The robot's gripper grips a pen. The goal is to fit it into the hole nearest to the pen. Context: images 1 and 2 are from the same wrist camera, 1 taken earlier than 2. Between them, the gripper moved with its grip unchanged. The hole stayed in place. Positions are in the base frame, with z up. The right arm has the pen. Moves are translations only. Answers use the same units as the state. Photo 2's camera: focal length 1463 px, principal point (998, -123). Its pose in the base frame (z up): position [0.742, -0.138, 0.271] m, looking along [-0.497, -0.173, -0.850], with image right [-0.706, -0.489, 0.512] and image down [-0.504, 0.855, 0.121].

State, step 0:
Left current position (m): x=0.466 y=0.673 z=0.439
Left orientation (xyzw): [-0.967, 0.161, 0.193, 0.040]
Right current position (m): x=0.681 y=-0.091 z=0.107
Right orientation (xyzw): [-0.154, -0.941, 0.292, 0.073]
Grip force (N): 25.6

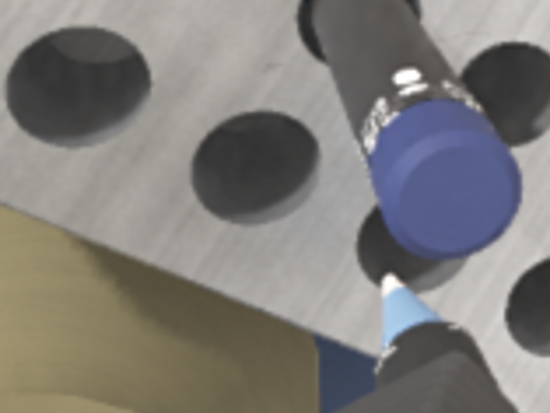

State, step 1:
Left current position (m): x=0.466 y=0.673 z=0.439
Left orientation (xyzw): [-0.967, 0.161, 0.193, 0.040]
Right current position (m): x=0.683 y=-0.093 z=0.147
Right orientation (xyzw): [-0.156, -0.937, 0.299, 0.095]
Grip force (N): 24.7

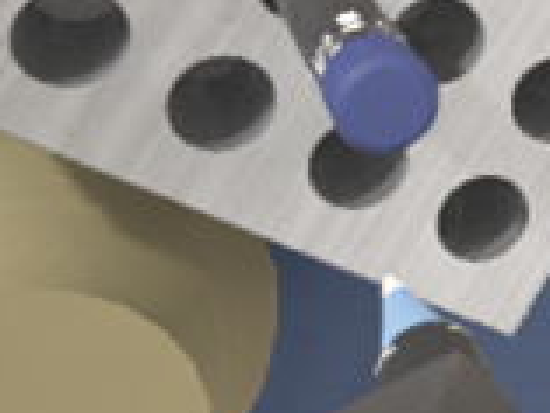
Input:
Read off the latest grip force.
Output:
24.7 N
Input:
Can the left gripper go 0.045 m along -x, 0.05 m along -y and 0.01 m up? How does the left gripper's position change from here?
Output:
x=-0.045 y=-0.050 z=0.010
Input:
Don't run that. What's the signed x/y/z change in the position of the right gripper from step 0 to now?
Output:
x=0.002 y=-0.002 z=0.040
